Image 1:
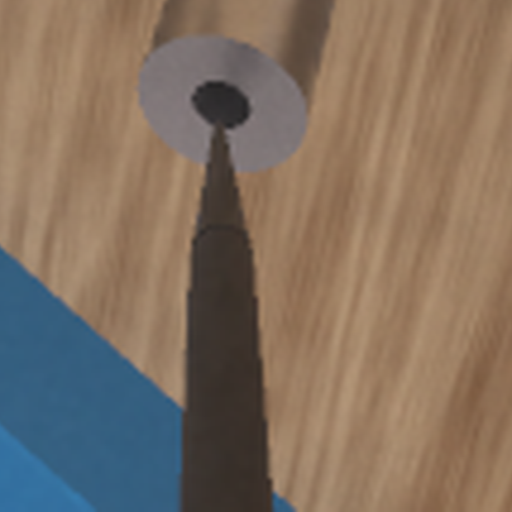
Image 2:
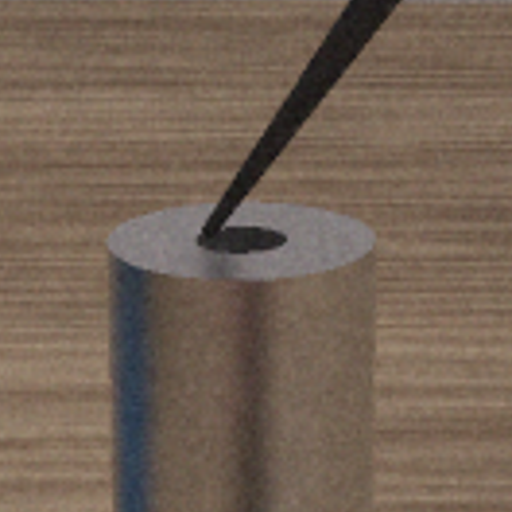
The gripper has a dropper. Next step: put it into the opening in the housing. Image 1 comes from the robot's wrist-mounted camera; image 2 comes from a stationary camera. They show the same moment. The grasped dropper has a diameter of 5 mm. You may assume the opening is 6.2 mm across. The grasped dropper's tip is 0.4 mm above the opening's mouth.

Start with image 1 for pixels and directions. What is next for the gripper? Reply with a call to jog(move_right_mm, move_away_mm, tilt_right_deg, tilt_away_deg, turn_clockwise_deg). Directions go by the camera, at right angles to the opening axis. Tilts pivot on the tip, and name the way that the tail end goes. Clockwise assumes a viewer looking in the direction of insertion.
jog(-0.3, -2.3, -4, 35, 0)
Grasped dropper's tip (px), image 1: (218, 124)
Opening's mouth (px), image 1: (221, 104)
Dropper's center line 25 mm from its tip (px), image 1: (220, 187)
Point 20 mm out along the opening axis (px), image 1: (176, 261)
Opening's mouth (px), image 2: (241, 239)
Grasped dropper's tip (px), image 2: (207, 233)
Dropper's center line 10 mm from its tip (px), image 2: (289, 118)
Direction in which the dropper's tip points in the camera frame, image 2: [-0.54, 0.76, 0.36]
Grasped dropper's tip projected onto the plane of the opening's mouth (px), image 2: (207, 240)
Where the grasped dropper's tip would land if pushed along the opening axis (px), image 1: (219, 121)
